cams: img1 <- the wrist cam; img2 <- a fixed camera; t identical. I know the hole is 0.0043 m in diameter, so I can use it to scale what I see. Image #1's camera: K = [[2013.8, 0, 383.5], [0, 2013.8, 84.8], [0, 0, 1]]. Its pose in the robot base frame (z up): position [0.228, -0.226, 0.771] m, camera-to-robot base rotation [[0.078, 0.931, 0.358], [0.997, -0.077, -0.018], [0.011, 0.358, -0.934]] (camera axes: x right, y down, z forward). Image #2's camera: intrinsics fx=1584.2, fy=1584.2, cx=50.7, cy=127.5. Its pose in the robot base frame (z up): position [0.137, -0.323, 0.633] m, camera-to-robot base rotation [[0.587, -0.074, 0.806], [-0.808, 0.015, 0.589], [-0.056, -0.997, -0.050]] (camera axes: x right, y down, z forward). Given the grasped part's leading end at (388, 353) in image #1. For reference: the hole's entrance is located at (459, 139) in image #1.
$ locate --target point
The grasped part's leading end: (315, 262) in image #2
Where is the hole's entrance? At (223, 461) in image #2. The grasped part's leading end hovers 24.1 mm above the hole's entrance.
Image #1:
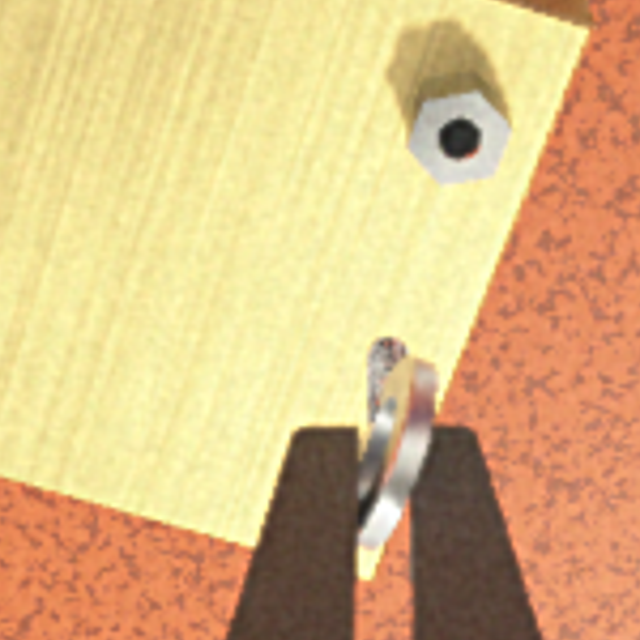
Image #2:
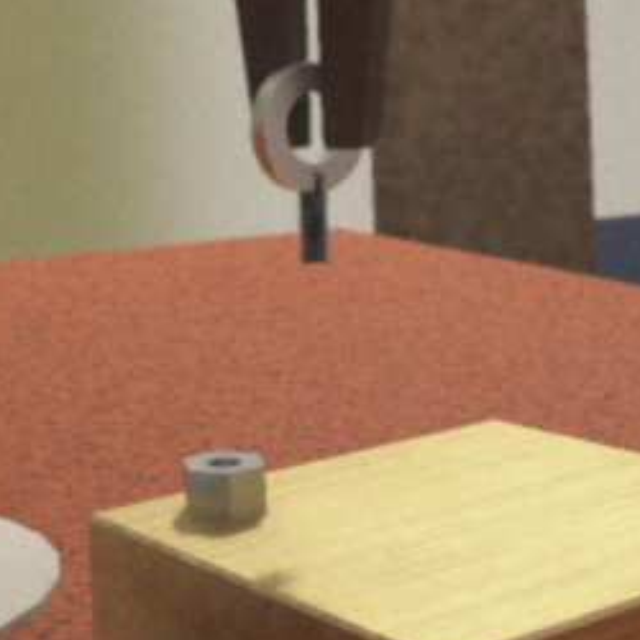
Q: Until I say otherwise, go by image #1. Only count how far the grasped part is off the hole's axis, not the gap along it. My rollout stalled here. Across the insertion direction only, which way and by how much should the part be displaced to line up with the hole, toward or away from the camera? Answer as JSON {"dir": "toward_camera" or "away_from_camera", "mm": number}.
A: {"dir": "toward_camera", "mm": 11.1}
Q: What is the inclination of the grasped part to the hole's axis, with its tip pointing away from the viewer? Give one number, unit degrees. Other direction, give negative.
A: 0
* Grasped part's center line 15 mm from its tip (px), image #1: (388, 436)
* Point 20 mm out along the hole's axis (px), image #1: (469, 221)
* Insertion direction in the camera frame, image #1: [-0.01, -0.36, 0.93]
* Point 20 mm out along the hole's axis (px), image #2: (215, 304)
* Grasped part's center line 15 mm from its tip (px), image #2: (310, 145)
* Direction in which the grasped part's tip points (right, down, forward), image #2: [0.05, 1.00, 0.06]
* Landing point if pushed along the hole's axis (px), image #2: (323, 448)
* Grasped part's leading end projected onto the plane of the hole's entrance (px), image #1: (385, 242)
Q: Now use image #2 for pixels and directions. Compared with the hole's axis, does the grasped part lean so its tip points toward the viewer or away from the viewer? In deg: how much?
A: 0°
